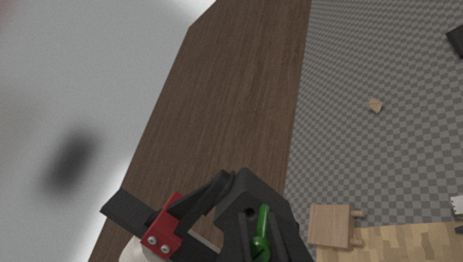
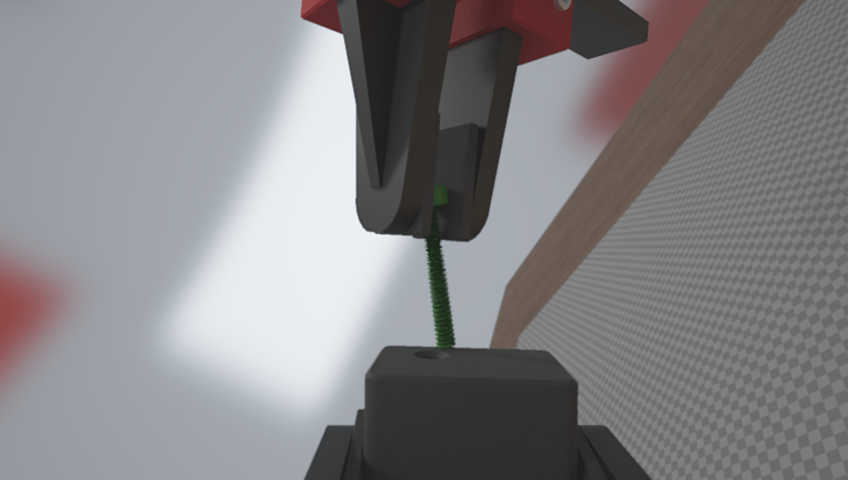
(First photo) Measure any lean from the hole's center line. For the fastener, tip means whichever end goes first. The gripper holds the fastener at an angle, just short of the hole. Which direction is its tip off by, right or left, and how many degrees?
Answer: Right, 8 degrees
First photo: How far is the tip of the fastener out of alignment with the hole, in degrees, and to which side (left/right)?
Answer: 8 degrees, right
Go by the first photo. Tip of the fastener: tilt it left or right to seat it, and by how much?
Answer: Left by 8°
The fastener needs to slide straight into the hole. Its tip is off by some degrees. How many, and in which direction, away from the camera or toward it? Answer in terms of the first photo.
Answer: 4 degrees, away from the camera.
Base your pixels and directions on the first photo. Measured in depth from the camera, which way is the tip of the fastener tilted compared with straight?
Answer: Away from the camera
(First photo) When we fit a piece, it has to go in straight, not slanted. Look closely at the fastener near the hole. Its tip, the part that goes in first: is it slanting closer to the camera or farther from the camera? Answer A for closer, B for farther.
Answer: B
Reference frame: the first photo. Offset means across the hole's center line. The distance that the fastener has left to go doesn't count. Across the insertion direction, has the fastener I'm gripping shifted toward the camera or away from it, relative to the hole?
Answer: It has shifted toward the camera.
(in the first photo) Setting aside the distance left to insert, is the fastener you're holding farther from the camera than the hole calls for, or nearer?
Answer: Nearer
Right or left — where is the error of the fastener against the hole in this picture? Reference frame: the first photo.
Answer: Right
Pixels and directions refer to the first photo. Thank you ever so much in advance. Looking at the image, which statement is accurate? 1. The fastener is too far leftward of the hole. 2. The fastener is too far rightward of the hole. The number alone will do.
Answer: 2
